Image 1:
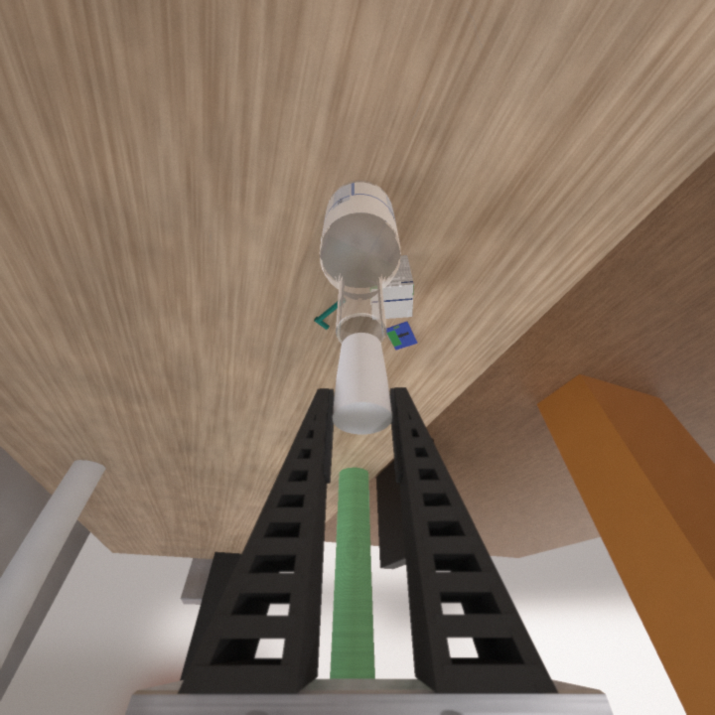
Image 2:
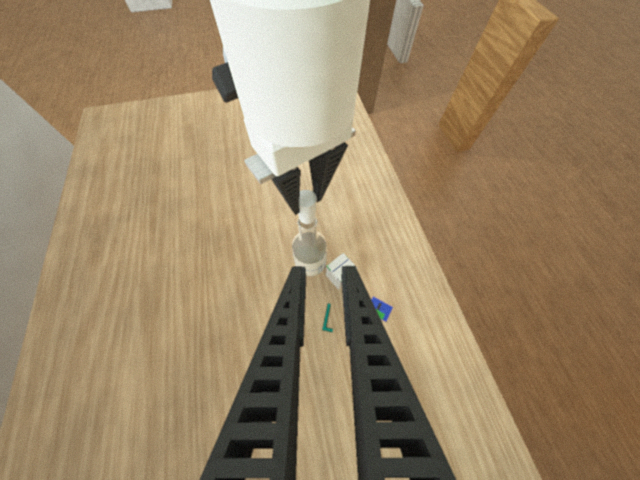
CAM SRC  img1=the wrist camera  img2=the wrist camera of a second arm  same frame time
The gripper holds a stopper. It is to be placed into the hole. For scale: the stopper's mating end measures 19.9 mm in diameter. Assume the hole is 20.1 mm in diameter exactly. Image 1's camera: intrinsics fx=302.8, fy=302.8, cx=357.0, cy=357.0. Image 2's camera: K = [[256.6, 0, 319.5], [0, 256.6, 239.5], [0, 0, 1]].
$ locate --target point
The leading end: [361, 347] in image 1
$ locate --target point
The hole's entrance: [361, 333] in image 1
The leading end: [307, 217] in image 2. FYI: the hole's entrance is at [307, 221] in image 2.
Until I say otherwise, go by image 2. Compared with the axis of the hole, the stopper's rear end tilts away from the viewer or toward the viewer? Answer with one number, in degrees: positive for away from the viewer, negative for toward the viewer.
0

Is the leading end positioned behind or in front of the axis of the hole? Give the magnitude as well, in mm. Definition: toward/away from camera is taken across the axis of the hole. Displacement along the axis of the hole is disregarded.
0 mm
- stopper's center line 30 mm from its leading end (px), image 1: [362, 406]
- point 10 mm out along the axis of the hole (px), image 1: [361, 349]
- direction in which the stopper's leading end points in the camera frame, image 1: [0.00, -0.73, 0.68]
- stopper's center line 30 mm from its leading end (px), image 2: [306, 201]
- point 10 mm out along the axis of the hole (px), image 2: [307, 216]
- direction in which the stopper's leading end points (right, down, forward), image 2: [0.00, 0.45, 0.89]
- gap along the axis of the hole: 9 mm
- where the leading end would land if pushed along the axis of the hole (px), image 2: [307, 221]
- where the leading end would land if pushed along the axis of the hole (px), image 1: [361, 333]
